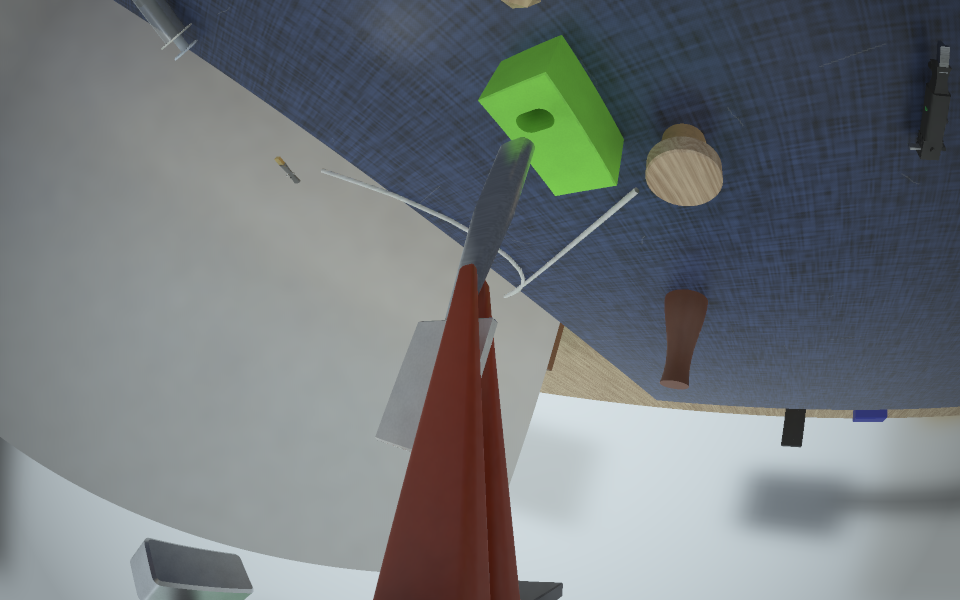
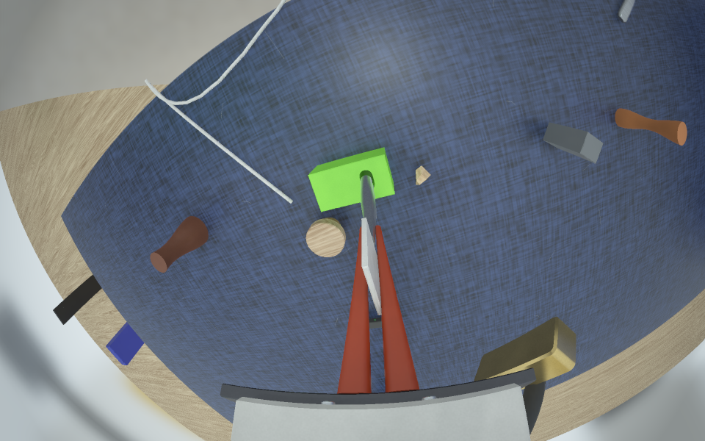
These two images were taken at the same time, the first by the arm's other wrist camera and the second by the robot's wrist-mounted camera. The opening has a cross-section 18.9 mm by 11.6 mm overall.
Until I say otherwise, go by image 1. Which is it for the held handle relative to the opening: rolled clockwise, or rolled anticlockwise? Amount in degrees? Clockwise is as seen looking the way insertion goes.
Clockwise, 1°

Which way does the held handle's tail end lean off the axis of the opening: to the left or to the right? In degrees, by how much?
Right, 1°

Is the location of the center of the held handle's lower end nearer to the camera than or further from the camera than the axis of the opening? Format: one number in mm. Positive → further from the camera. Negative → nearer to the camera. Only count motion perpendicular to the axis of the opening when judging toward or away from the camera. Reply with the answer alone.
0.8

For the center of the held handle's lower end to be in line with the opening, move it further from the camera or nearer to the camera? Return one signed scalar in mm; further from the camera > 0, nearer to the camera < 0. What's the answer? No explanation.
-0.8

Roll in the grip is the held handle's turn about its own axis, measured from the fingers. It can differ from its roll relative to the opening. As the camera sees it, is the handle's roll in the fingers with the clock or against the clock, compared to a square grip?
against the clock

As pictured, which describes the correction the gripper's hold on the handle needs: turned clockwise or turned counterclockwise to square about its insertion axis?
It needs to be turned clockwise.

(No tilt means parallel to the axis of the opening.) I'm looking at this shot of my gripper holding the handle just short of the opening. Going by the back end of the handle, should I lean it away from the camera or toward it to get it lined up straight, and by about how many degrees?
Away from the camera, 6°
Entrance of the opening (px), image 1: (534, 121)
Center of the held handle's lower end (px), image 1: (519, 143)
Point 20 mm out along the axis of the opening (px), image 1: (523, 150)
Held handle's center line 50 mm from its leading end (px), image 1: (487, 231)
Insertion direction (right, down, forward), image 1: [0.32, -0.88, 0.34]
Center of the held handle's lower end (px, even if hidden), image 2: (367, 182)
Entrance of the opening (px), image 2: (367, 180)
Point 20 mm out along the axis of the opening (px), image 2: (365, 187)
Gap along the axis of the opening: 16.5 mm
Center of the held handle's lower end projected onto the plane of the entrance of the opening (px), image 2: (368, 177)
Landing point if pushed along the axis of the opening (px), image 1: (528, 120)
